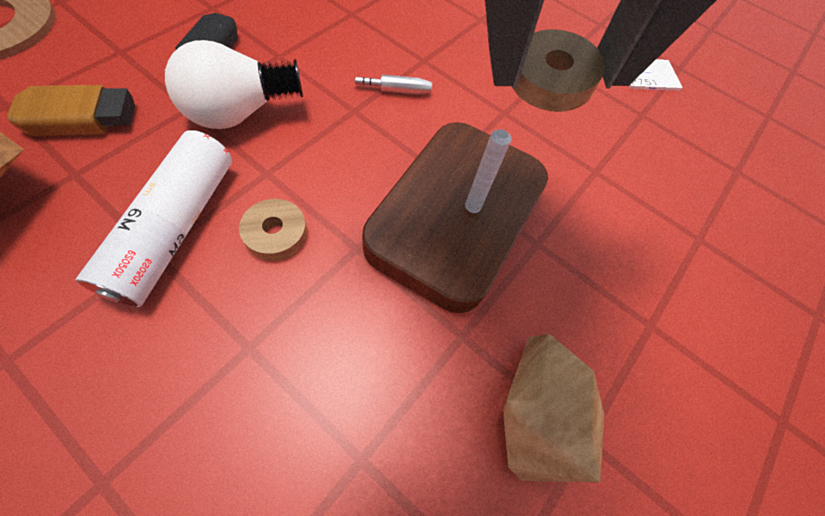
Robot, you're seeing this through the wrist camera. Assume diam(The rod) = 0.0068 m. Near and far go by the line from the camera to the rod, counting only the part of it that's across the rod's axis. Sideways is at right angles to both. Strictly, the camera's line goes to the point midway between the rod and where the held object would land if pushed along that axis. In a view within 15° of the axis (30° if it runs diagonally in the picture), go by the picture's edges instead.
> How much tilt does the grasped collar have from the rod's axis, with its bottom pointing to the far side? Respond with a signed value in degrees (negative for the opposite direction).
5

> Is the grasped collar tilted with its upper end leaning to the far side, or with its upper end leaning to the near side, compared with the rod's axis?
near side

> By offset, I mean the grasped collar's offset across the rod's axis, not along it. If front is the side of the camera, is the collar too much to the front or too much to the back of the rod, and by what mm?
Too much to the back, 13 mm.

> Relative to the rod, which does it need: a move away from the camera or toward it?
toward

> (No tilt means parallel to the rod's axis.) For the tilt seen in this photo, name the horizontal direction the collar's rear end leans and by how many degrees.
Left, 3°

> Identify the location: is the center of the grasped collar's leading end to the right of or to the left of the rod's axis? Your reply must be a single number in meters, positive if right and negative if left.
0.007

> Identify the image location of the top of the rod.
(502, 133)

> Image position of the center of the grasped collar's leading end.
(551, 79)

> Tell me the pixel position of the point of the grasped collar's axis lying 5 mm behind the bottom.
(557, 65)

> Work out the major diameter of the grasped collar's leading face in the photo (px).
86

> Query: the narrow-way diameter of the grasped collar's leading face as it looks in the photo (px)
60

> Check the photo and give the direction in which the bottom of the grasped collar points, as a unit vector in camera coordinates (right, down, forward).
[-0.01, 0.40, 0.91]

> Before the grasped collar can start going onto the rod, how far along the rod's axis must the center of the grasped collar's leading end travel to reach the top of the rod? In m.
0.014 m

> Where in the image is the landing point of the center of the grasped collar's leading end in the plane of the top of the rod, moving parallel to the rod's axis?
(534, 115)
